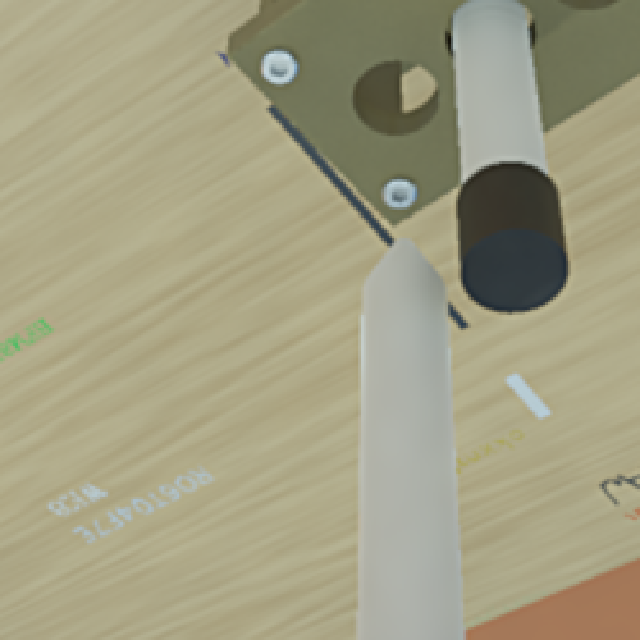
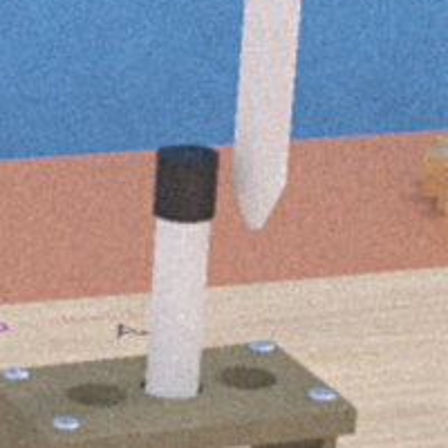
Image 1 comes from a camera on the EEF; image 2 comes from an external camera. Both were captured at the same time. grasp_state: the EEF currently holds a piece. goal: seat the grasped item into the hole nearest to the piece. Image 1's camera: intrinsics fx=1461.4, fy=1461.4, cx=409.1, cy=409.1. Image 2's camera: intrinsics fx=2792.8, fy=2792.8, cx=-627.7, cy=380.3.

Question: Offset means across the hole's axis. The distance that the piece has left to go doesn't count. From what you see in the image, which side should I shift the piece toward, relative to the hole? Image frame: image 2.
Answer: The right

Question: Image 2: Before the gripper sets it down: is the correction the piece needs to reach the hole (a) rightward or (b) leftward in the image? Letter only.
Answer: a

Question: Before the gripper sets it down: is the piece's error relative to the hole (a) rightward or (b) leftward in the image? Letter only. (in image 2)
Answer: b
